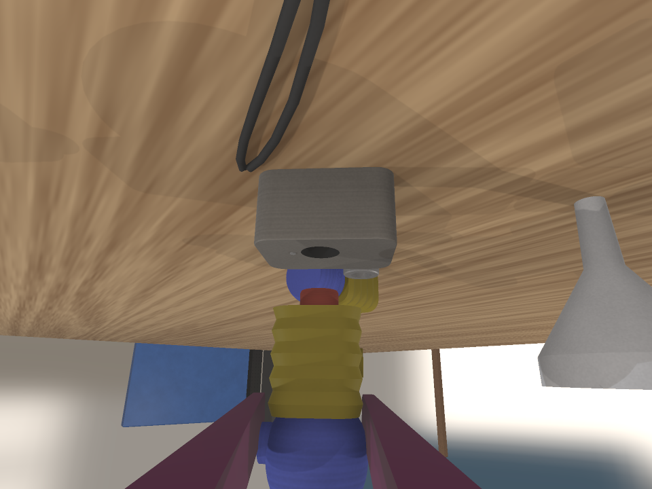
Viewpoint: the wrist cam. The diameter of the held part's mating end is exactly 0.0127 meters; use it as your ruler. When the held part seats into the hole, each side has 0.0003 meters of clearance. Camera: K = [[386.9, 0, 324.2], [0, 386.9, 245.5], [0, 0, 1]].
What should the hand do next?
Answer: It's lined up and straight, so guide it straight in.

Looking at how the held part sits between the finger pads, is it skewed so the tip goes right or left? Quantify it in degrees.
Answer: 0 degrees
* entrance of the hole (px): [320, 252]
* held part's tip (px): [319, 291]
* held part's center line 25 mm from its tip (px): [318, 370]
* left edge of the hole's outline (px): [300, 252]
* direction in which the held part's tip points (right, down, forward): [0.01, -0.95, 0.32]
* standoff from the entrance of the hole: 0.0137 m
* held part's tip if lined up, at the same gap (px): [319, 291]
